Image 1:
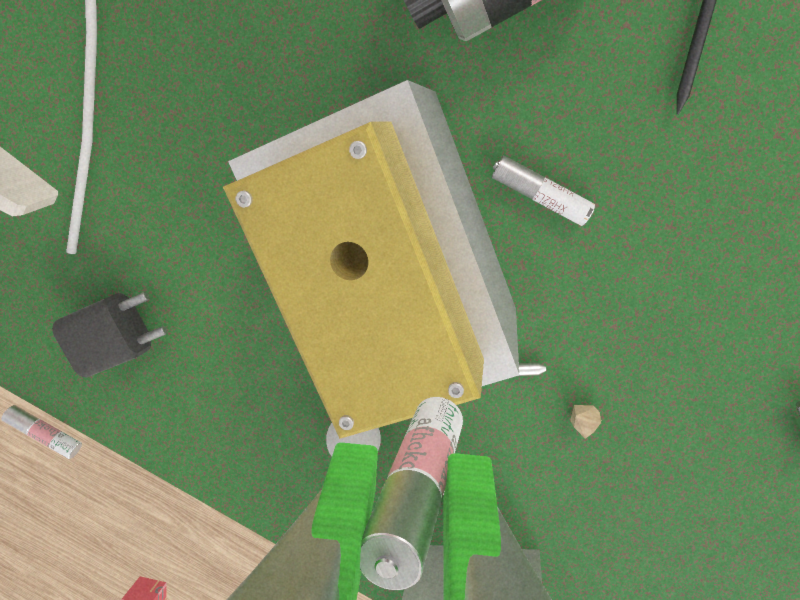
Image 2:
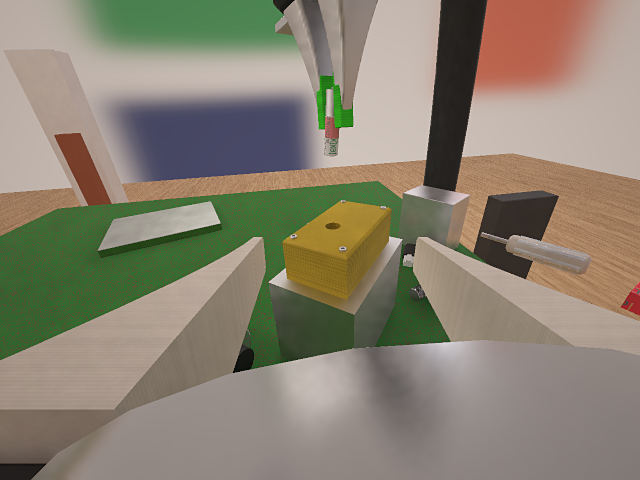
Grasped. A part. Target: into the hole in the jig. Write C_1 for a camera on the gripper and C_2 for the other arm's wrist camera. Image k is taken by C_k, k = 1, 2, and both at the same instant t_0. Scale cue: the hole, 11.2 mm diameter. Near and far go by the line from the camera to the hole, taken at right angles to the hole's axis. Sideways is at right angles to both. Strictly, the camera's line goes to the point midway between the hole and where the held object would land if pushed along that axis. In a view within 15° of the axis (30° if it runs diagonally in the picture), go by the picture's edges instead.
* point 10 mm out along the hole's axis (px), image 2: (332,212)

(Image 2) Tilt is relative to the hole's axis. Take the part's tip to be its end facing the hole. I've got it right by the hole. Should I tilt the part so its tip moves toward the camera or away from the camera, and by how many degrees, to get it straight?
Tip toward the camera, 1.7°
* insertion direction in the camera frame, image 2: [0.04, 0.89, 0.46]
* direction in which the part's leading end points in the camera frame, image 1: [0.23, -0.32, 0.92]
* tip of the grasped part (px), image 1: (439,417)
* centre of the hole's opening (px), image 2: (332,226)

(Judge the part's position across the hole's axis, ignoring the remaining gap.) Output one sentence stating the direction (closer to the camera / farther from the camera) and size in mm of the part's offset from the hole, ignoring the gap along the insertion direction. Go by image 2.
The part is 39 mm farther from the camera.

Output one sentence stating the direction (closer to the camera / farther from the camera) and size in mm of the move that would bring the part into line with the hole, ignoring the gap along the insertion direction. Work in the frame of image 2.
Move it 39 mm closer to the camera.
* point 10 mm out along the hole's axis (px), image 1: (339,269)

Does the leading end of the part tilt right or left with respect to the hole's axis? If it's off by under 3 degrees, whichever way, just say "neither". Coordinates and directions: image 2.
left
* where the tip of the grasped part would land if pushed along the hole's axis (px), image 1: (454,347)
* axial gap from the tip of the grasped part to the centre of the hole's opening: 42 mm
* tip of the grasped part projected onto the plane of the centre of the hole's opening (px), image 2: (332,206)
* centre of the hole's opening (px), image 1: (349,261)
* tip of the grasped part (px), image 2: (331,154)
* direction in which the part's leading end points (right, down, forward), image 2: [-0.03, 0.87, 0.49]
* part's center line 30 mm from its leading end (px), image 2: (332,111)

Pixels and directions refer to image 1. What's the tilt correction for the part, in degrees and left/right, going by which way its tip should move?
2.5° left
